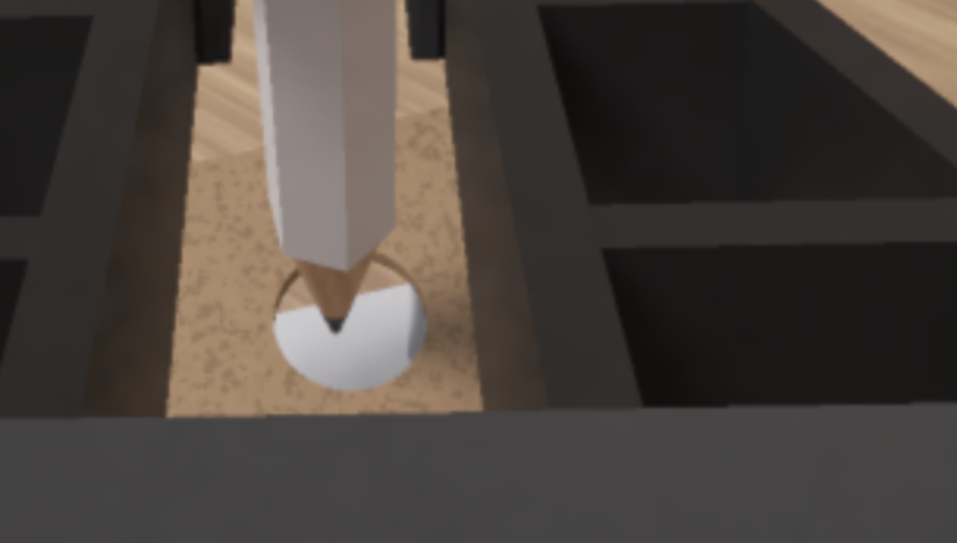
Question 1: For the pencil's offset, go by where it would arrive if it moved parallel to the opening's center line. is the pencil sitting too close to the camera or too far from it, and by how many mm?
too close to the camera, 1.5 mm
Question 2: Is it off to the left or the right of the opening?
left
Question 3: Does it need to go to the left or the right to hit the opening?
right
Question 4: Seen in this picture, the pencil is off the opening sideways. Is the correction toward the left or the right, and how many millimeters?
Toward the right, 1.3 mm
